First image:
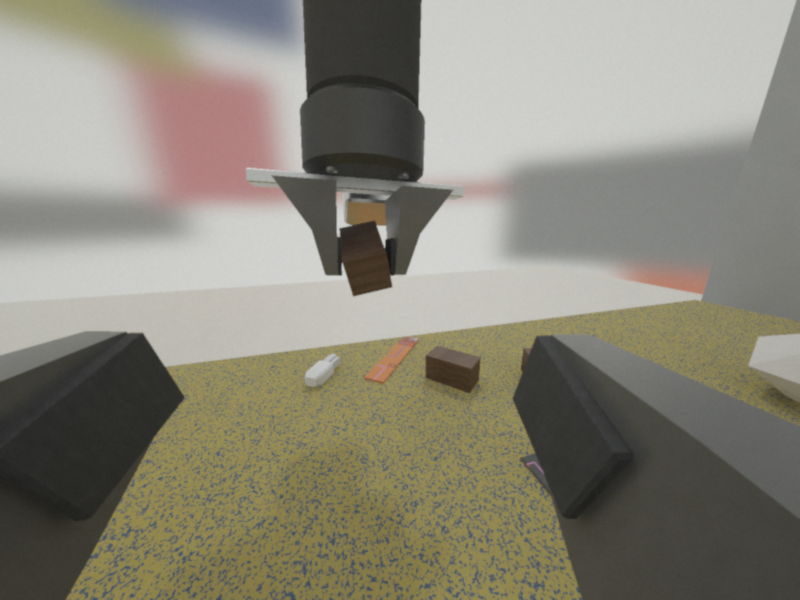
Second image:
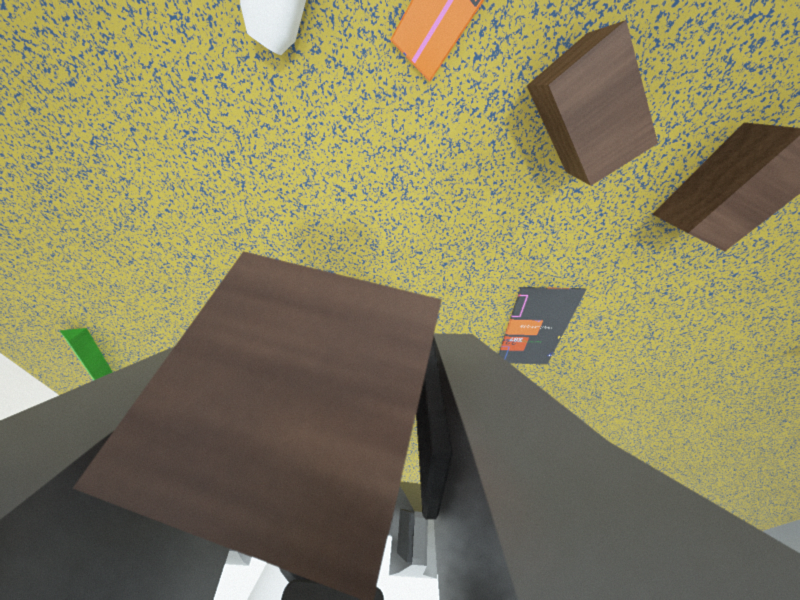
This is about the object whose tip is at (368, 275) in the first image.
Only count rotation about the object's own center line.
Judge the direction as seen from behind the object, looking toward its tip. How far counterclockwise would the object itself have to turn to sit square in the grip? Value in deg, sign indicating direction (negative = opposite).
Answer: 15
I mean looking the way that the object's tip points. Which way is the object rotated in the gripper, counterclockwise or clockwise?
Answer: Clockwise
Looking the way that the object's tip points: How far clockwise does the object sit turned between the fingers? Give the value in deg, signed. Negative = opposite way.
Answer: 15
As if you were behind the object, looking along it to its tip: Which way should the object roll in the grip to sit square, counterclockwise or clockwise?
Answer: Counterclockwise
